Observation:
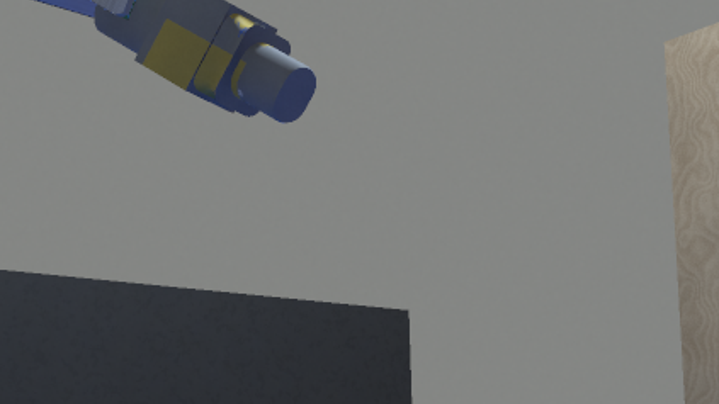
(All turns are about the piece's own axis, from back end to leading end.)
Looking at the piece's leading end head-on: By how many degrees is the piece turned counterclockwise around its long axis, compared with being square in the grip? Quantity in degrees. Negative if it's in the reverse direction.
-8
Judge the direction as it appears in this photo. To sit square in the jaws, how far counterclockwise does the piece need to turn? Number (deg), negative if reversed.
8
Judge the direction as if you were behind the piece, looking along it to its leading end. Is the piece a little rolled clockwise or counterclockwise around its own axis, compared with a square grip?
Counterclockwise
